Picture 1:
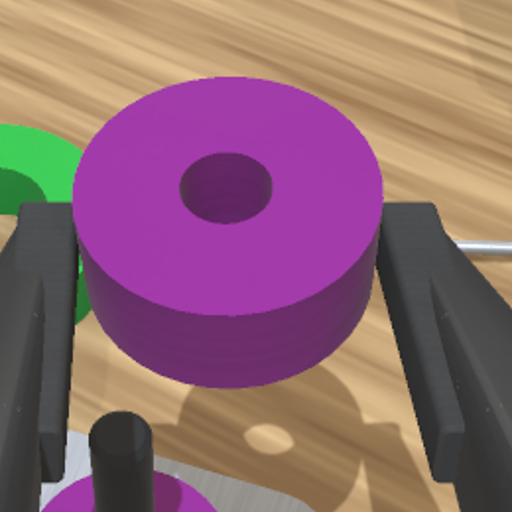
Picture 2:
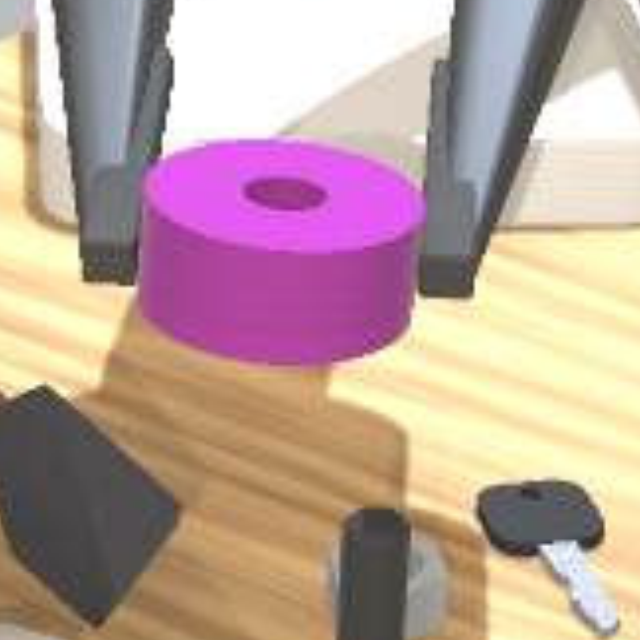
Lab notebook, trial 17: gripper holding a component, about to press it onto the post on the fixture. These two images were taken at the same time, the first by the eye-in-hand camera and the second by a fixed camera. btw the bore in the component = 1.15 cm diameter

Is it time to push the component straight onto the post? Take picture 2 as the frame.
Not yet. Swing the component's tail end 3° left, pivoting on its bottom. Shift the component 15.6 mm right and 3.9 mm to the far side. Then guide it straight on.
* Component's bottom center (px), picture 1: [228, 266]
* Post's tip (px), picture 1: [120, 434]
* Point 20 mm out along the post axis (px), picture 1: [115, 359]
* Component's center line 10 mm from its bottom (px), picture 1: [226, 219]
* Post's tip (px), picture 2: [376, 519]
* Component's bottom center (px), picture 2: [274, 304]
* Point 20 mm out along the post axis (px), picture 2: [383, 391]
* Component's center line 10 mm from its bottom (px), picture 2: [281, 236]
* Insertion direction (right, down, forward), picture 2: [-0.06, 0.95, 0.30]
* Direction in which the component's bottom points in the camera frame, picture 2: [-0.12, 0.96, 0.27]
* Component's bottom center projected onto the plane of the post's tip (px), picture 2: [265, 530]
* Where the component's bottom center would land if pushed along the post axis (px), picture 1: [220, 406]
